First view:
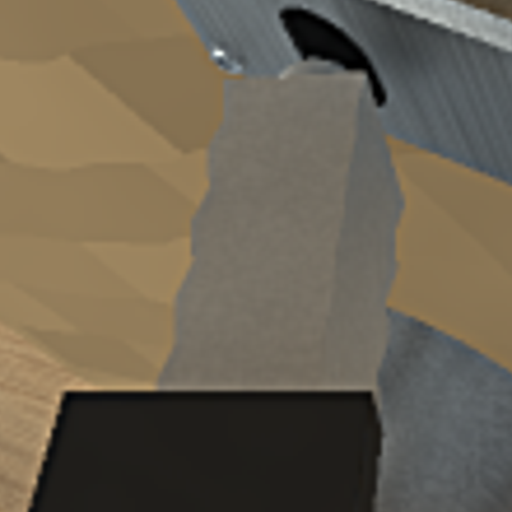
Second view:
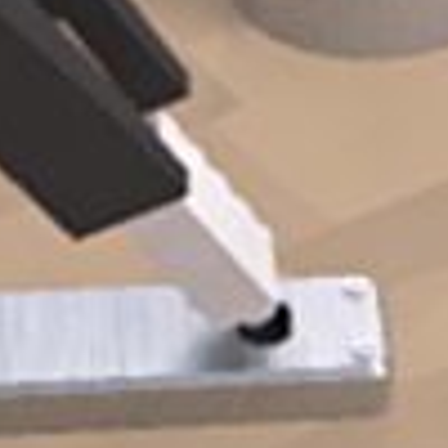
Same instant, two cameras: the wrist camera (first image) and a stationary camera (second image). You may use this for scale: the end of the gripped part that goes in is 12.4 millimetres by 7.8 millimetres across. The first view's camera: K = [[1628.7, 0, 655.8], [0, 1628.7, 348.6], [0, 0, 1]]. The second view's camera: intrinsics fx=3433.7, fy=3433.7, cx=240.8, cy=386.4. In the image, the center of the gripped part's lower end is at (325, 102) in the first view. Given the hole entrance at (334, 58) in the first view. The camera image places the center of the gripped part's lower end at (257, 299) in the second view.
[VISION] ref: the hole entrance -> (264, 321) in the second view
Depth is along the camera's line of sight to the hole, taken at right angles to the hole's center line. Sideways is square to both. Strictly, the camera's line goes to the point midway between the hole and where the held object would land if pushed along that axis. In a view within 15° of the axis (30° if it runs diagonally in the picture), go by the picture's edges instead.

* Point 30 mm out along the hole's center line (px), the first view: (159, 301)
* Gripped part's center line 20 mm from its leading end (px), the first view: (299, 259)
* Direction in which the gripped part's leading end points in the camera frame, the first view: [0.00, -0.81, 0.59]
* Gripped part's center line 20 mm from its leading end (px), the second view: (202, 237)
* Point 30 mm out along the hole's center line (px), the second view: (262, 189)
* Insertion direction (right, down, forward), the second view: [0.01, 0.78, 0.63]
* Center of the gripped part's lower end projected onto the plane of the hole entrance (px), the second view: (257, 317)
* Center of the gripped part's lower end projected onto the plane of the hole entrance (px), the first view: (348, 70)

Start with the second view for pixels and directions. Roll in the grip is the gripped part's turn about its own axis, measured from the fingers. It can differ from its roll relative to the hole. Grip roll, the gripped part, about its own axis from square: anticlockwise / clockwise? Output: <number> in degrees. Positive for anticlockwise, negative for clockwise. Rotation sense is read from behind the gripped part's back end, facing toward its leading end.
4

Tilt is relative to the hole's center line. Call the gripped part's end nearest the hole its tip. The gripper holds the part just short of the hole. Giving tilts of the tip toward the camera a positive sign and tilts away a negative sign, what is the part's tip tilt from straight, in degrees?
-13°

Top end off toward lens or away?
toward

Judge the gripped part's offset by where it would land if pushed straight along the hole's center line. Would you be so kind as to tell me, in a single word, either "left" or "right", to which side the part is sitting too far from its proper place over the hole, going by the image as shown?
left

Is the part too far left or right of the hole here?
left

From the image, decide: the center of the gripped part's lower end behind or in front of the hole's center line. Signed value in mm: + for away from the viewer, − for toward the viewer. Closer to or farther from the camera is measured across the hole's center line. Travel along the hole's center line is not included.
1.5

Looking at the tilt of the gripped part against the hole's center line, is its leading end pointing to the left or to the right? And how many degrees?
29° right
